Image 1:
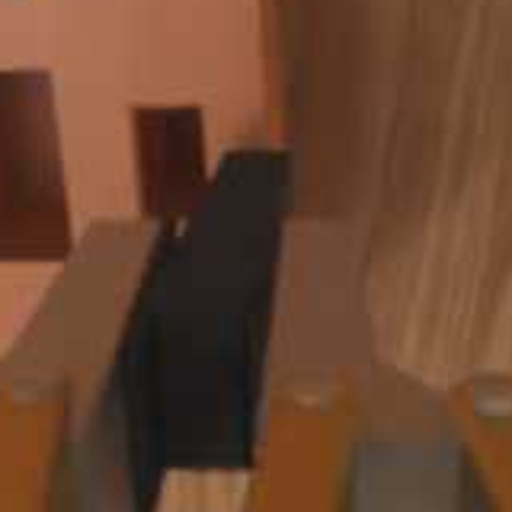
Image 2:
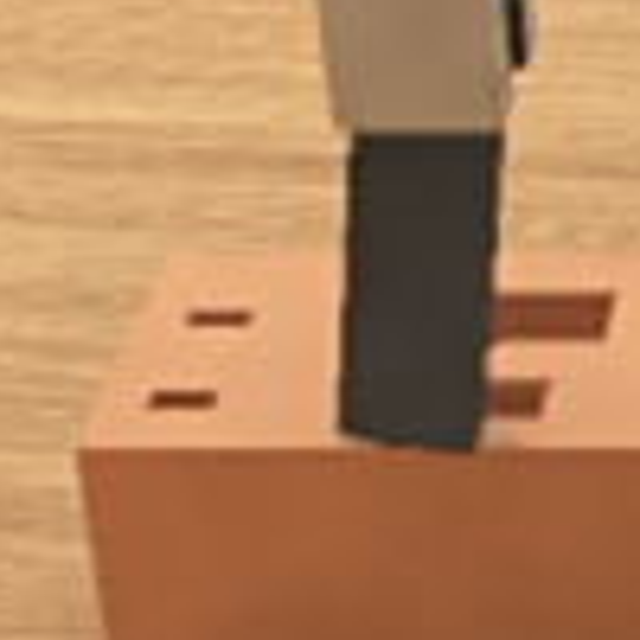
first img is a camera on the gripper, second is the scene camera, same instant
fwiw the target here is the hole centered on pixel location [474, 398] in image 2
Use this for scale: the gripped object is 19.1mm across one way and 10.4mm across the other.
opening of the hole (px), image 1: (173, 166)
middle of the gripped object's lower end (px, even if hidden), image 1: (260, 207)
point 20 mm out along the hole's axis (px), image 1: (154, 215)
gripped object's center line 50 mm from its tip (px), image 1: (228, 306)
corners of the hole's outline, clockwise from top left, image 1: (134, 109), (202, 107), (210, 221), (145, 222)
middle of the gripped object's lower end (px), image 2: (411, 433)
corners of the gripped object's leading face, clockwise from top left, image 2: (356, 412), (476, 429), (466, 455), (344, 438)
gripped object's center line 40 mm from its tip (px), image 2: (425, 166)
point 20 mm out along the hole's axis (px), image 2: (461, 268)
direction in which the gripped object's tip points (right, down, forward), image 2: [-0.14, 0.83, 0.54]
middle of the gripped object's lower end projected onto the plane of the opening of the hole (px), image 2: (412, 443)
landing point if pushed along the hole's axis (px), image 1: (260, 203)

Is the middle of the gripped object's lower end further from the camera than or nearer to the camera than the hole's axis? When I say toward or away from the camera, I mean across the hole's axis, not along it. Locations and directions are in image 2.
nearer

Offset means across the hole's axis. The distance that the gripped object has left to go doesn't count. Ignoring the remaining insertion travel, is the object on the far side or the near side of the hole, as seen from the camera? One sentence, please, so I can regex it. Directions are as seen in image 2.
It is on the near side.

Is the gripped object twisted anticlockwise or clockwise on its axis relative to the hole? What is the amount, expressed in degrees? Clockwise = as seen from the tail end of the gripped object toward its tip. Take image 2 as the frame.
clockwise, 1°

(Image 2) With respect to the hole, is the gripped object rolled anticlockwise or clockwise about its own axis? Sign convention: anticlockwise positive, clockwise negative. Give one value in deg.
-1

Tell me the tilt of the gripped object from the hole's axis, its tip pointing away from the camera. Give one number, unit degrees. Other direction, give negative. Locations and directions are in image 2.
2

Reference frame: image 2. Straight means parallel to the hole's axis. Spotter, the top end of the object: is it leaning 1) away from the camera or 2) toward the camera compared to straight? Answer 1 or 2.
2

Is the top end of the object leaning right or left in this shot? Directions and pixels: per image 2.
Right.

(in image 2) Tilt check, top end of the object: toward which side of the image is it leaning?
Right

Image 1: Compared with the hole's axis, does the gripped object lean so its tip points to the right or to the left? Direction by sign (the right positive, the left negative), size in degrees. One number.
3
